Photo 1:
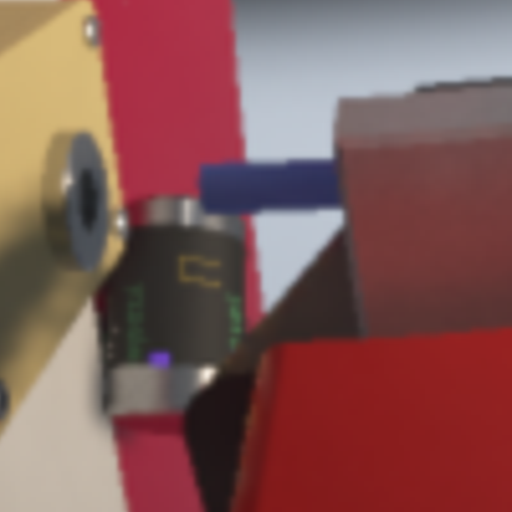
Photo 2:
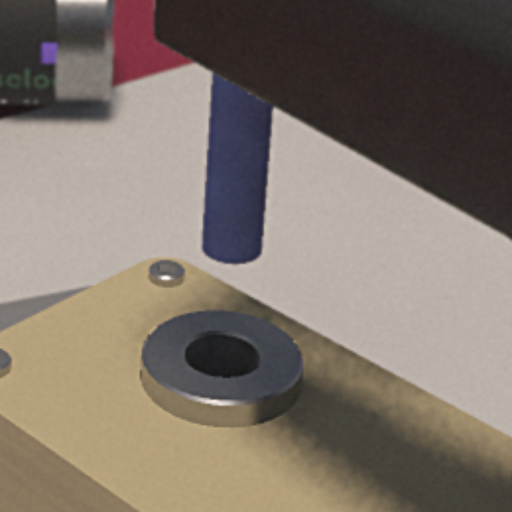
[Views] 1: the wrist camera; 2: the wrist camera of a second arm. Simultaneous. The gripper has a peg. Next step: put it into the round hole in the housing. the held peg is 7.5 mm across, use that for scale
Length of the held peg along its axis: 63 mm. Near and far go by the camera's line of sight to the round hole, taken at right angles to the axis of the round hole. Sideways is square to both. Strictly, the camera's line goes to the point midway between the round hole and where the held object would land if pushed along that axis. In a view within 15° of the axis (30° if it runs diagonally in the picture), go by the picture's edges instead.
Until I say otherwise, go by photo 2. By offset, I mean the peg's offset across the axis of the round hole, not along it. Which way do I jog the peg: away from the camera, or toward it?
away
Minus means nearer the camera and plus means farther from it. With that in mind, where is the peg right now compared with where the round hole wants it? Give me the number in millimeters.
-3.4 mm
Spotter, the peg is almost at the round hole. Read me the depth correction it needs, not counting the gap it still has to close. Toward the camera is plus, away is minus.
-3.4 mm
